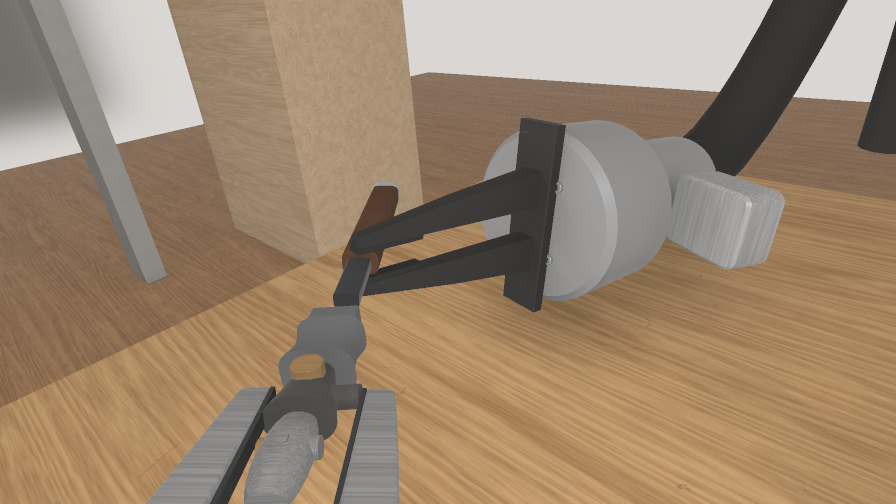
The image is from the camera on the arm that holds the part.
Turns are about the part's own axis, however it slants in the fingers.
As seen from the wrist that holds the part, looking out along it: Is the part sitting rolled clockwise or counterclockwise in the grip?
Counterclockwise

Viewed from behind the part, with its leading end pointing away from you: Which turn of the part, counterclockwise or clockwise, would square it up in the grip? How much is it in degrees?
Clockwise, 5°

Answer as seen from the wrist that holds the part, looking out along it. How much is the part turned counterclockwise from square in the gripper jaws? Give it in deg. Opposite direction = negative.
5

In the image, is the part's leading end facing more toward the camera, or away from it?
Away
